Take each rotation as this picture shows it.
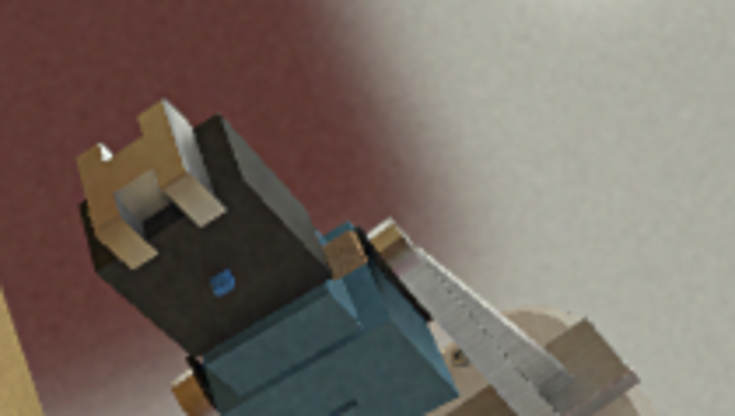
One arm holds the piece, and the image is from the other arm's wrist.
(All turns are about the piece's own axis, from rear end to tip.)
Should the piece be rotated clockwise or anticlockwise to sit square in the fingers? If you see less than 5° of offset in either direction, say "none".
anticlockwise

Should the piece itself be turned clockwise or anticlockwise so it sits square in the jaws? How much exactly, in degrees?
anticlockwise, 8.6°
